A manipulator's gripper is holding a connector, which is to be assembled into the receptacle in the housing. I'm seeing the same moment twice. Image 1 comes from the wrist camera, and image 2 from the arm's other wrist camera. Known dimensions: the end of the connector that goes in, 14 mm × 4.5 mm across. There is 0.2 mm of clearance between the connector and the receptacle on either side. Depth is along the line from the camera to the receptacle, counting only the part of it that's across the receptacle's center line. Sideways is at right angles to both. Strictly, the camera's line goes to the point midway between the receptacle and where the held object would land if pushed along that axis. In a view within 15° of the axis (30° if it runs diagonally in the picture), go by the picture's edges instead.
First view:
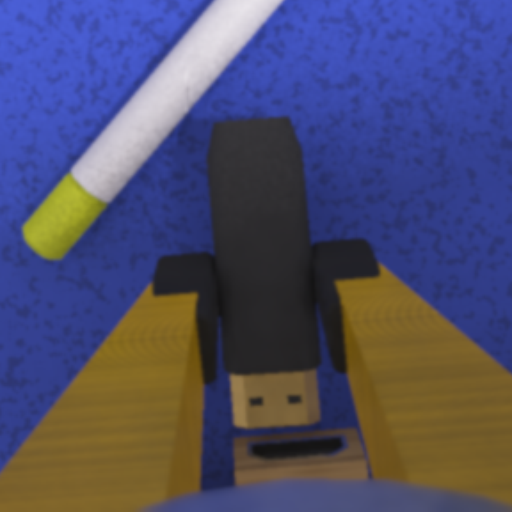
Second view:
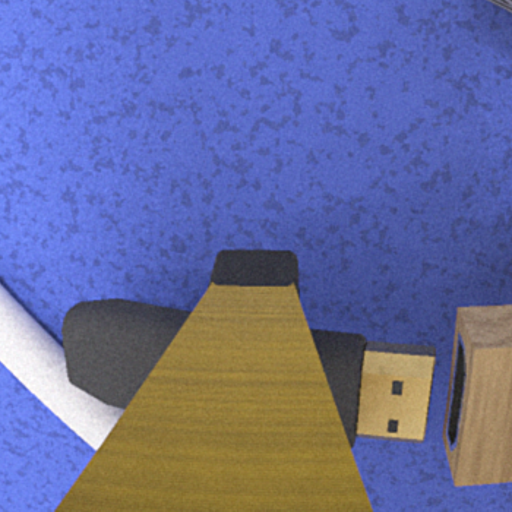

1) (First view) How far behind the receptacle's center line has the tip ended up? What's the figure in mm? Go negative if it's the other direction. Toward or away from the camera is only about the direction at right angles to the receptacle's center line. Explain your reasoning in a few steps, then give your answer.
The first view: tip at (277, 423), receptacle at (297, 448)
The second view: tip at (429, 400), receptacle at (457, 398)
Let g be the gap along the axis, d the offset away from the first view's camera, and s the offset to the right in the first view
s ≈ -2.8 mm
In the first view it looks 4.0 mm out along the axis: 0.88 g + 0.47 d = 4.0
In the second view it looks 0.1 mm across the axis (down is positive): -0.58 d - 0.81 s = 0.1
Solving: g = 2.5 mm, d = 3.7 mm
=> +3.7
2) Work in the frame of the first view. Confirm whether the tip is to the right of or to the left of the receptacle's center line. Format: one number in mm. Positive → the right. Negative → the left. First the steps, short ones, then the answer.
Tip at (277, 423), receptacle at (297, 448)
Gap along the axis ≈ 2.6 mm
Pushed straight in, it lands at (278, 438)
Its miss has a component of 17.4 px to the left
Scale that way ≈ 6.23 px/mm
Offset = 17.4 / 6.23 = 2.8 mm
=> -2.8
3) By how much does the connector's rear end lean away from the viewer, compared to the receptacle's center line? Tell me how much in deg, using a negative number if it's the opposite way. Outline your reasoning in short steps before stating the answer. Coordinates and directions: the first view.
If it were straight, the connector would be seen about 64° from end-on
It's seen about 74° from end-on
Its rear end leans 74 - 64 = 10° away from the viewer, so its tip points toward the viewer
=> +10
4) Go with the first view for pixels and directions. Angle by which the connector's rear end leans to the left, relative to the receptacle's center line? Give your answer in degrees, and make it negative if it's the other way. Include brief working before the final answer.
Tip at (277, 423)
30 mm back along its center line: (261, 238)
If it were straight, that would be at (258, 244)
The difference has a component of 3.0 px to the right
At about 6.14 px/mm, that's 3.0 / 6.14 = 0.5 mm
Its rear end leans asin(0.5 / 30) = 1° that way, so its tip points to the left
=> -1
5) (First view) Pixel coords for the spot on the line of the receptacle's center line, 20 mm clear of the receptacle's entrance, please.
(285, 327)
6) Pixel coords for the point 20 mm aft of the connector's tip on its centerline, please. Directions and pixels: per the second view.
(276, 383)
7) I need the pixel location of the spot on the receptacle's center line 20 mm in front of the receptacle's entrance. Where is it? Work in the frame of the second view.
(291, 399)
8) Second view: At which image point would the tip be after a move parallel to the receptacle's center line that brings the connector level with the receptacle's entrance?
(449, 399)
